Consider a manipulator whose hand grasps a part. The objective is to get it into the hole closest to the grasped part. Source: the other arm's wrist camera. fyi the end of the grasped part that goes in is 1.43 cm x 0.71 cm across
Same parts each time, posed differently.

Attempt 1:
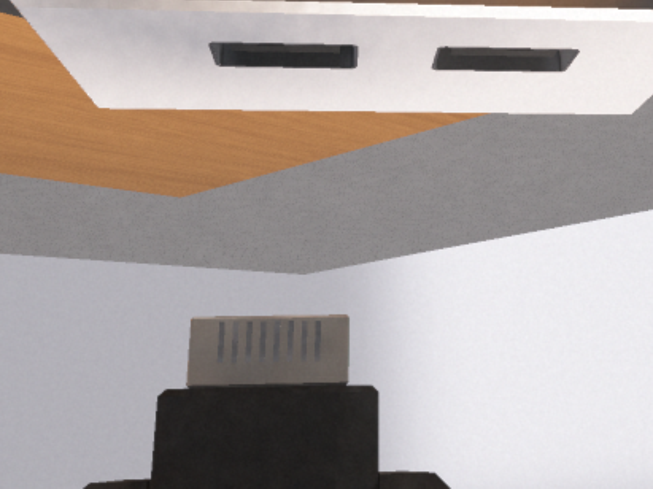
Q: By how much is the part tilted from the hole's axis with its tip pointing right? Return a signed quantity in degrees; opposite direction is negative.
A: 0

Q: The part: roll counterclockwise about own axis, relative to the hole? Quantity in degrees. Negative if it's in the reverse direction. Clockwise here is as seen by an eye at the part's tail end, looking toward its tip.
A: 0

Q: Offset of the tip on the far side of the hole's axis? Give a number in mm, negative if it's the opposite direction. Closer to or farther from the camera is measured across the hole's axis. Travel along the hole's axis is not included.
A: -1.6

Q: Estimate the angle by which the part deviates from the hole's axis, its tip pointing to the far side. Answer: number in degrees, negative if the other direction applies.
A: 0
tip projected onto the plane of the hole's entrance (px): (284, 50)
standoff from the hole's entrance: 26.7 mm

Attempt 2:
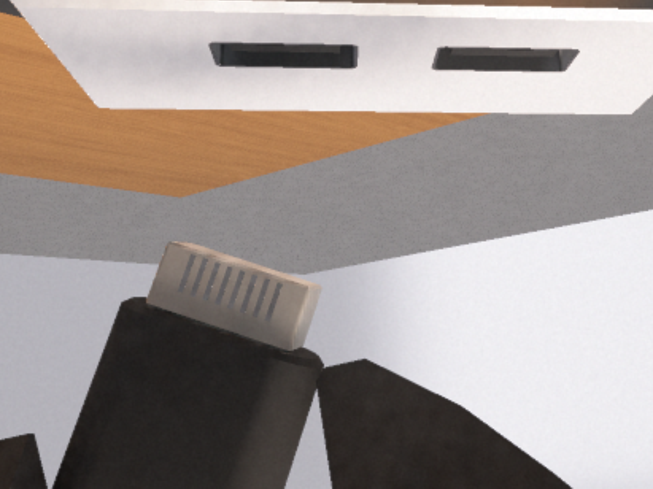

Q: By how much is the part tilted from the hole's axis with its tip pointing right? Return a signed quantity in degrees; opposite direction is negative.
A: 17

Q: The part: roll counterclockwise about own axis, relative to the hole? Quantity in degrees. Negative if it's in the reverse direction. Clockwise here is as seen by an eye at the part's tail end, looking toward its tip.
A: 8

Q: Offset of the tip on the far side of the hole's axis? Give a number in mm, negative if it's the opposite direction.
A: -1.4

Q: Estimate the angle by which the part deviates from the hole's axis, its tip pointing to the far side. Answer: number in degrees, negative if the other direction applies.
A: -11
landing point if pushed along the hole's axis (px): (259, 50)
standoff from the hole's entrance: 21.7 mm

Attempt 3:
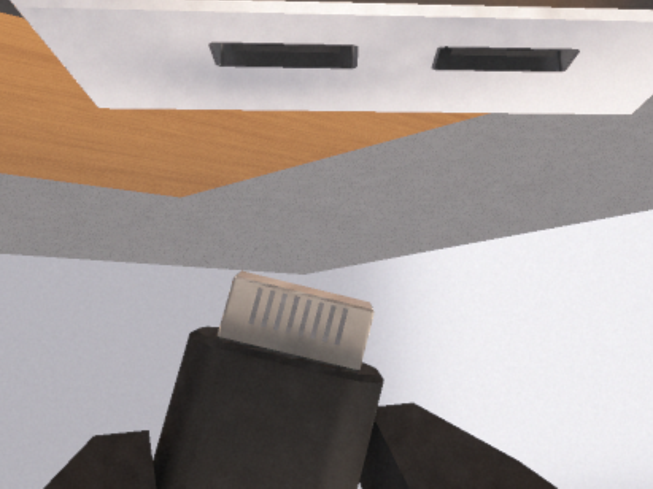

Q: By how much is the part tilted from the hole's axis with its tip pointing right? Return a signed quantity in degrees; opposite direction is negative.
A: 13

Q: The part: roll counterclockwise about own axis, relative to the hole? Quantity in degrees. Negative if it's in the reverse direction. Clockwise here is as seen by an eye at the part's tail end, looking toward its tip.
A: -2

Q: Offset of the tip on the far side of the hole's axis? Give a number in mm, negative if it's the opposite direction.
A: 4.6

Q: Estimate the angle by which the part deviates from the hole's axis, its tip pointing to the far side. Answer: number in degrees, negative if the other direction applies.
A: -11
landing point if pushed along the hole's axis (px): (312, 70)
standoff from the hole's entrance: 23.5 mm

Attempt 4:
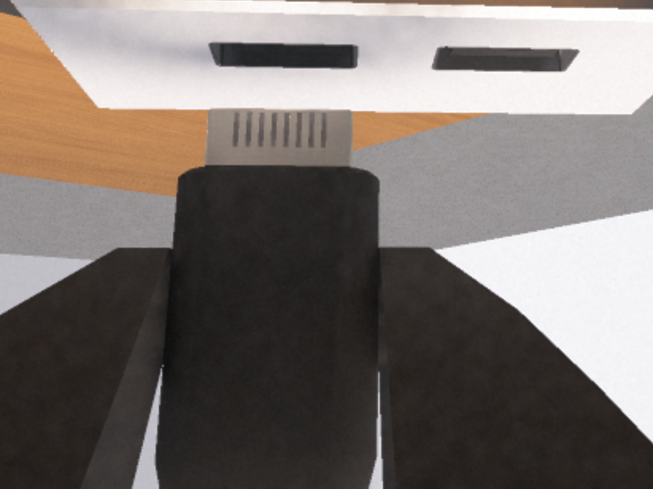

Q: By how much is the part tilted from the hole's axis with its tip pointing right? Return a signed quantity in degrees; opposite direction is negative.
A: 0

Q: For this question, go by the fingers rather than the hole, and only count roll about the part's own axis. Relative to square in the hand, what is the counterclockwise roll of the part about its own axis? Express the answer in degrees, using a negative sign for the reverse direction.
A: 0

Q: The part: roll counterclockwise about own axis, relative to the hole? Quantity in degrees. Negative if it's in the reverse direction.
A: 0

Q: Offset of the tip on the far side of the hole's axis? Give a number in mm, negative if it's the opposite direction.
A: 0.0

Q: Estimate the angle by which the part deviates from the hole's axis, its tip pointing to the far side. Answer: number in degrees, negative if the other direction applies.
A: 0
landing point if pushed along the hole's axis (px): (285, 55)
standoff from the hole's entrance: 6.7 mm

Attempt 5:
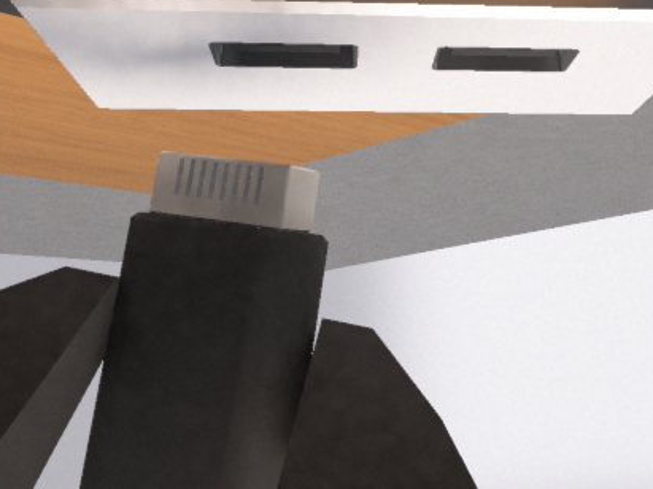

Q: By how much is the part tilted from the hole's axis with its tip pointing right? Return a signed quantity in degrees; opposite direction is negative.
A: 6

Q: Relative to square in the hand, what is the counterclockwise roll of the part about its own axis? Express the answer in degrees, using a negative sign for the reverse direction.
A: 21

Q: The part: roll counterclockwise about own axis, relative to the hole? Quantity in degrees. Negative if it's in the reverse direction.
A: 23

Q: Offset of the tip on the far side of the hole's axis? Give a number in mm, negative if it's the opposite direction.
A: -2.2

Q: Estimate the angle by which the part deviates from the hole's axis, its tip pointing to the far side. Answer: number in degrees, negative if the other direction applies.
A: -10
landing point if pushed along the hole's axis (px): (247, 47)
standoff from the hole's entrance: 11.9 mm

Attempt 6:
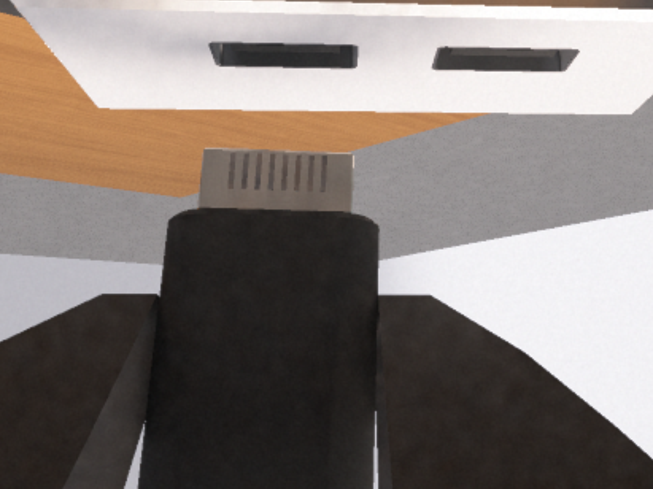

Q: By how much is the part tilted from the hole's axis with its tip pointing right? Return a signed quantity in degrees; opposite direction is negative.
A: 1

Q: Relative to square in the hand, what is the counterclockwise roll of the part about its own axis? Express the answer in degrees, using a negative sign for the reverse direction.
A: -3

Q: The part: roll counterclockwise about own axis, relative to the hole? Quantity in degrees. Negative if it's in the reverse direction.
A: -3

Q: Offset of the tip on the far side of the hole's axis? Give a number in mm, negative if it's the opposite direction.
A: -2.6

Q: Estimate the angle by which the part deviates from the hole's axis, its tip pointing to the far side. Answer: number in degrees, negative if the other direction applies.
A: 4
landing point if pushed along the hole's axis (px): (284, 47)
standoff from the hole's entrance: 11.7 mm

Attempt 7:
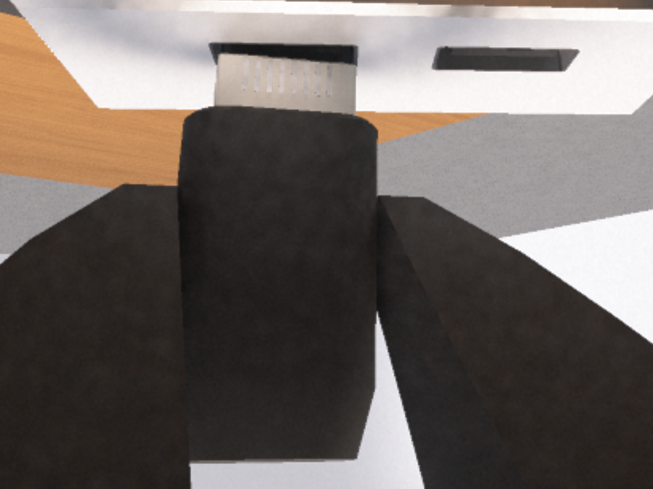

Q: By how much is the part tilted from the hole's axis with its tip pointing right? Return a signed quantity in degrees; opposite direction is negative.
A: 1

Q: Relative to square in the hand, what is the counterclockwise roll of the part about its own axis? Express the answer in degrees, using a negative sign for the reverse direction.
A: 4

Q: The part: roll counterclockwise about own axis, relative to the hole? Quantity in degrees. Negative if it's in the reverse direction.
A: -9

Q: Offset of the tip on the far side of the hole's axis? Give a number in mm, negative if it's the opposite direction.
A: 1.9

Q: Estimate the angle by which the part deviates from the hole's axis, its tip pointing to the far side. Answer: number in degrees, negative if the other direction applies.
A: 5
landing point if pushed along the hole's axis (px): (285, 61)
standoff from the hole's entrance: 1.0 mm

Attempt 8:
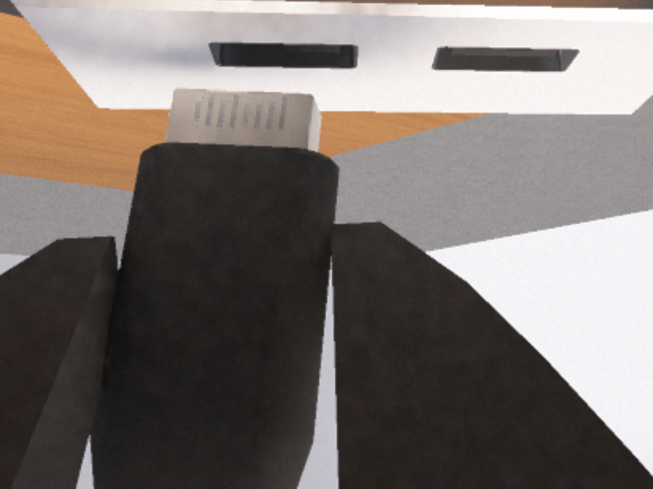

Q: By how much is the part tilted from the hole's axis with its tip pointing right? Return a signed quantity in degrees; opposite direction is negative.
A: 4

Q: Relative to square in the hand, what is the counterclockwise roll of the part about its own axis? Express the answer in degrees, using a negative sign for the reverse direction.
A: 6

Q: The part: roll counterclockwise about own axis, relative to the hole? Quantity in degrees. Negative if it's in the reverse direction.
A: 7

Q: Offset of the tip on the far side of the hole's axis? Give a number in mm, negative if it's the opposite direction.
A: 1.2

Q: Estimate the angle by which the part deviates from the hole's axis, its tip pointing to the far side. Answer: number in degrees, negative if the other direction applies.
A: 3
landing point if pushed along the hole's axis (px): (252, 58)
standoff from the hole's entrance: 4.8 mm
